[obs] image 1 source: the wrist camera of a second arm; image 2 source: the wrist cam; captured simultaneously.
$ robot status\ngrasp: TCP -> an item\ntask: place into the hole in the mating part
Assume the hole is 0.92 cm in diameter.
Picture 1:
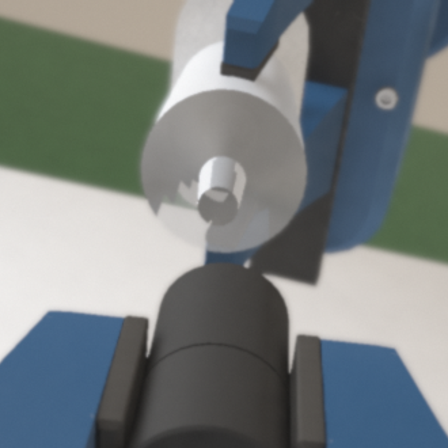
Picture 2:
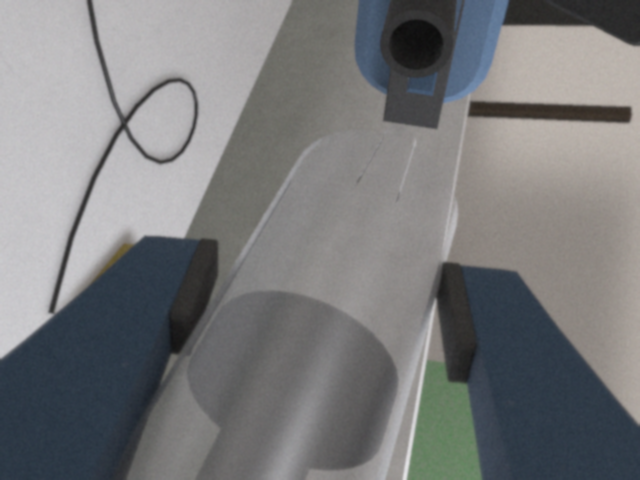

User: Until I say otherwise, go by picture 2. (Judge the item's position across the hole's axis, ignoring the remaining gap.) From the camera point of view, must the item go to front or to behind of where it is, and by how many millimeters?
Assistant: To front, 2 mm
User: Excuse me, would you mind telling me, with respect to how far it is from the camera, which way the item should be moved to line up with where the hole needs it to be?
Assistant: Nearer the camera
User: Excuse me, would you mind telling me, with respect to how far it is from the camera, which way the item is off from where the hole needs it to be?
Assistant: Too far from the camera
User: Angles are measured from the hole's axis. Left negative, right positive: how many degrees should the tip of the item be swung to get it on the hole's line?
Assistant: -8°
